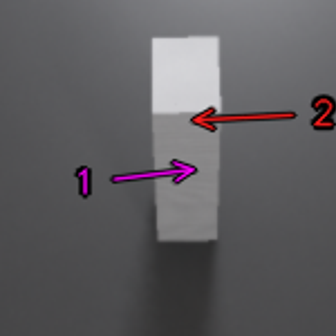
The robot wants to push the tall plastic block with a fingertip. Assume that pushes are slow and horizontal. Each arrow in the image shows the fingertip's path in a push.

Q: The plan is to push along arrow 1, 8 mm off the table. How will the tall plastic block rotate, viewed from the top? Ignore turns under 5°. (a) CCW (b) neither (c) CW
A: c
